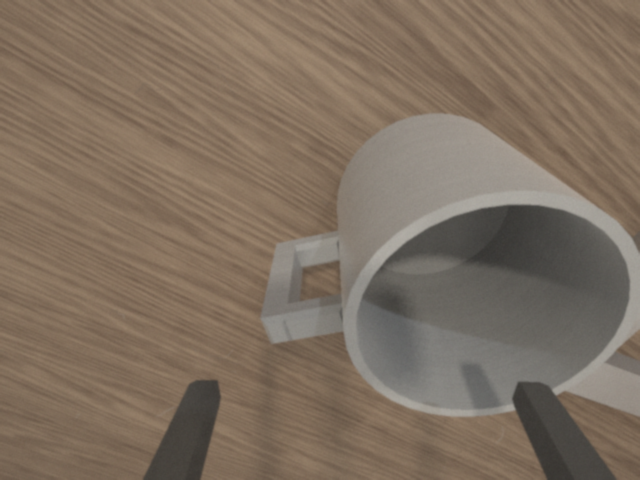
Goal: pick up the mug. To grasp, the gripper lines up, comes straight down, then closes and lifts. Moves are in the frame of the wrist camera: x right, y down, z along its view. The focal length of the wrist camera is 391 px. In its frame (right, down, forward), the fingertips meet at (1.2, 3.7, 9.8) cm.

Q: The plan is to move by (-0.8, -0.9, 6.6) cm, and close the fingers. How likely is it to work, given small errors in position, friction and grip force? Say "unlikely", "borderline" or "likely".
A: likely

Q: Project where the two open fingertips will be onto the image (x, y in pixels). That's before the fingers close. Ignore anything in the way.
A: (241, 306) and (417, 307)

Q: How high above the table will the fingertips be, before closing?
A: 4.1 cm
